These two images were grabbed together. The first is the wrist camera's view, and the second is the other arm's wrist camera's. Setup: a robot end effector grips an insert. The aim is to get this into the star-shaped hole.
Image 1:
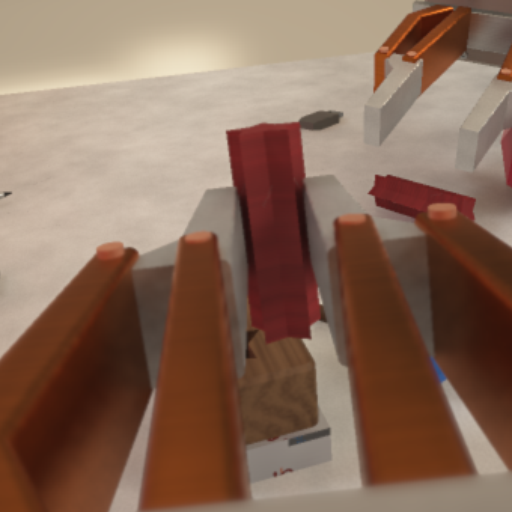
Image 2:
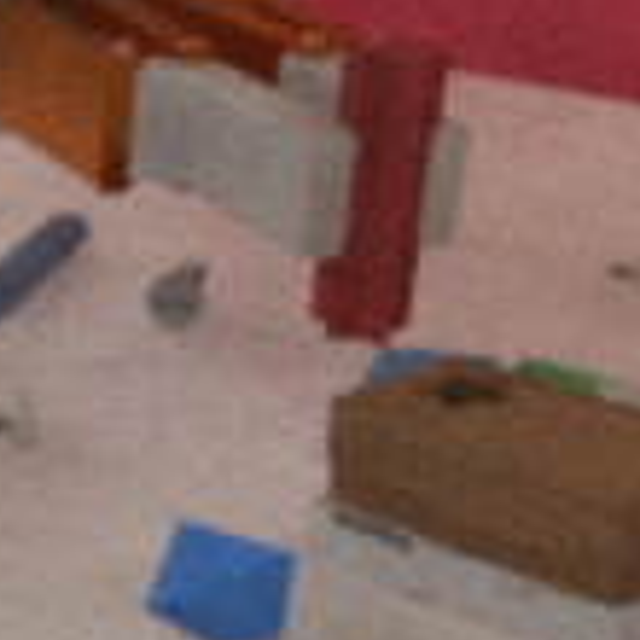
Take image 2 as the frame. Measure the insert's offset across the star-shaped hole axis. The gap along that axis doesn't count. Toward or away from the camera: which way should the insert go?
Away from the camera

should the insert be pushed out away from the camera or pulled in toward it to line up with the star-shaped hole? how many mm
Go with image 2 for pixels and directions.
pushed out away from the camera, 0.9 mm

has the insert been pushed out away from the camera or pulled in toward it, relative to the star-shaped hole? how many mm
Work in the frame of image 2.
pulled in toward the camera, 0.9 mm

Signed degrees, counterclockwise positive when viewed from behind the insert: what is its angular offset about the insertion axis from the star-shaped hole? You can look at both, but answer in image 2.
-14

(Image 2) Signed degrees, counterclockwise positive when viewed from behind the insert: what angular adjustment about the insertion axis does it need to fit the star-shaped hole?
+14

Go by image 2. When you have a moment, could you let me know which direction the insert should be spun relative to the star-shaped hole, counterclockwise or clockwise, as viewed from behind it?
Counterclockwise

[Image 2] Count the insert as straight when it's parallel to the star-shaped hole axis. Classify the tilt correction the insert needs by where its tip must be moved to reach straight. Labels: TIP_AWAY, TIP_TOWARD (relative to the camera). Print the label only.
TIP_TOWARD

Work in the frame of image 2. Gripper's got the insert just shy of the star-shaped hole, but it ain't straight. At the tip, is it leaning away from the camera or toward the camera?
Away

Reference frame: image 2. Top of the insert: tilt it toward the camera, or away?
Away

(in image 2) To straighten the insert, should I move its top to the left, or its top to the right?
Top to the left

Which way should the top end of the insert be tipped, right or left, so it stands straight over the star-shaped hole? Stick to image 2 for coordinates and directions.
It should be tipped left.

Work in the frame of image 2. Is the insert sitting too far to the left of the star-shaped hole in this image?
Yes
